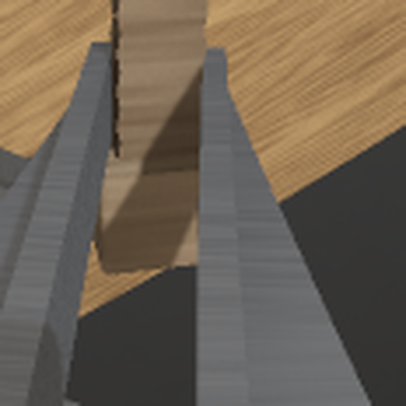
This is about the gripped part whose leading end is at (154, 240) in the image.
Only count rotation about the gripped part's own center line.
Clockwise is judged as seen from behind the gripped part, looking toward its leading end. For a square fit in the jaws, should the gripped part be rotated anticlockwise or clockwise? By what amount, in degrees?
Clockwise, 15°

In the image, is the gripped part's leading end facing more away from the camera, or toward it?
Away

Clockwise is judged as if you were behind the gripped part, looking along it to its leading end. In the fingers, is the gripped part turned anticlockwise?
Yes

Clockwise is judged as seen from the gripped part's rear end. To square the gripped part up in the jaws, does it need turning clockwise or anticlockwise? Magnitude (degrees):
Clockwise, 15°
